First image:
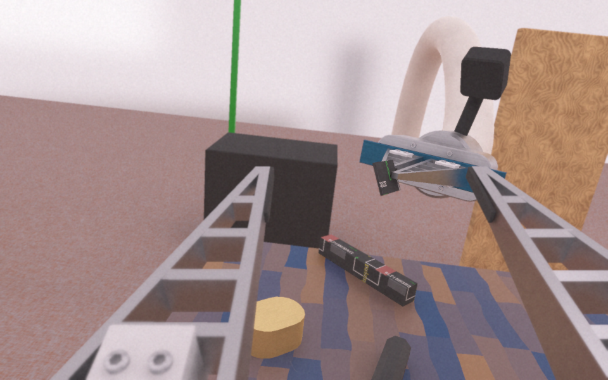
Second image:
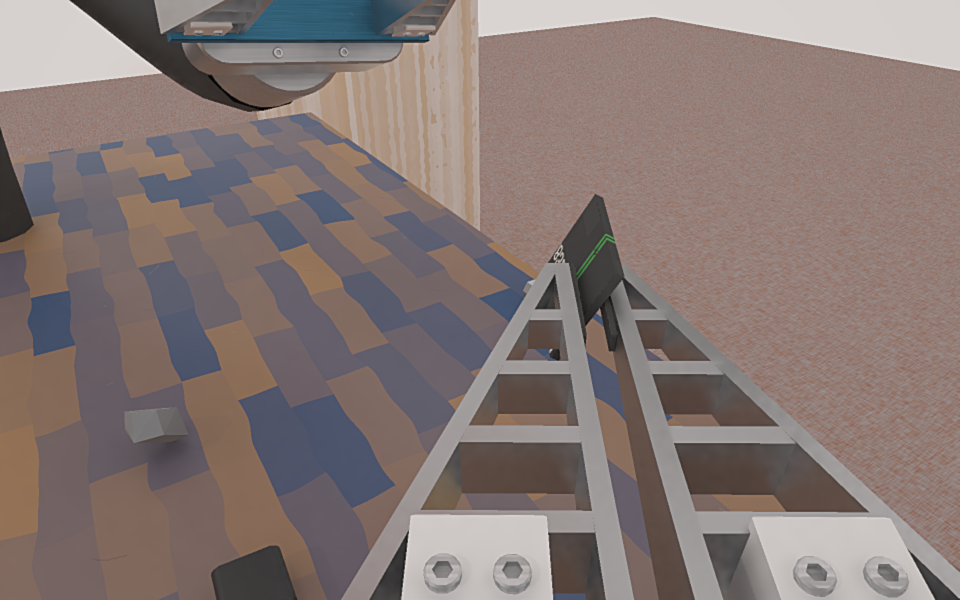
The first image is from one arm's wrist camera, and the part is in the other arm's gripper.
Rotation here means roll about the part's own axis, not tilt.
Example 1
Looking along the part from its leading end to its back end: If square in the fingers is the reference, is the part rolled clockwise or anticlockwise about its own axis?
Anticlockwise
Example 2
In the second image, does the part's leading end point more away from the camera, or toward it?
Away
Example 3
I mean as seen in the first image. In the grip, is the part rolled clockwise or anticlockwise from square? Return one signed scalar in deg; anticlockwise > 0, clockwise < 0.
28
